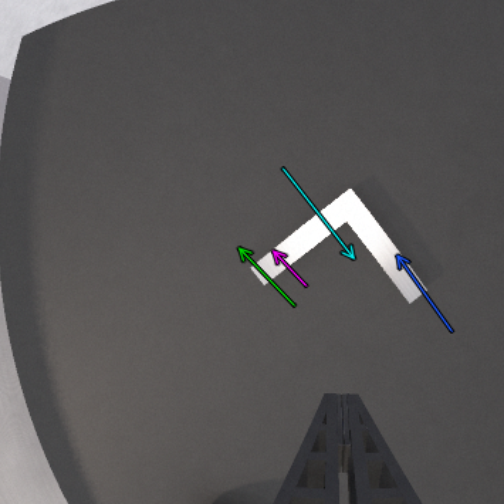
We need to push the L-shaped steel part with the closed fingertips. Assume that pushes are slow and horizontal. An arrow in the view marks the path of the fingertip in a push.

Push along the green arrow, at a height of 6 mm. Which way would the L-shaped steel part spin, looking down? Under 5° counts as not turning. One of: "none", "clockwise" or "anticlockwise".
clockwise
